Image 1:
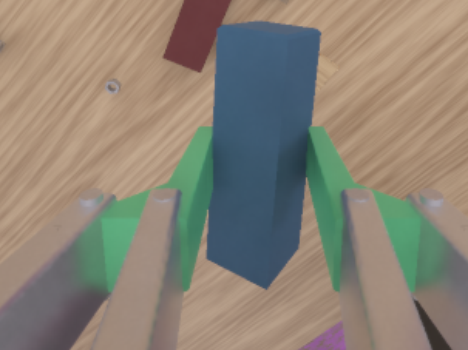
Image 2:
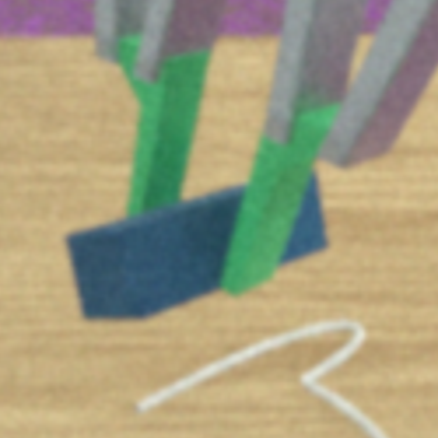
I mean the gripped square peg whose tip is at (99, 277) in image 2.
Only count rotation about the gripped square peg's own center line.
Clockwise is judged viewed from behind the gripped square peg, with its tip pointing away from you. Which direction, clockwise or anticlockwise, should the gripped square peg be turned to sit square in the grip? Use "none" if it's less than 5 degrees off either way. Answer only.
Anticlockwise
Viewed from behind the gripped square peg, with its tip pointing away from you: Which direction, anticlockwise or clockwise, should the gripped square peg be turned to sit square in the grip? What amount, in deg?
30 degrees anticlockwise
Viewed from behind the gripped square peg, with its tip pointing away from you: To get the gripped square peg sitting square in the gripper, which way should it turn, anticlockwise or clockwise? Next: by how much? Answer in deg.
30 degrees anticlockwise
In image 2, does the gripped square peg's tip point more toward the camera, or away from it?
Toward
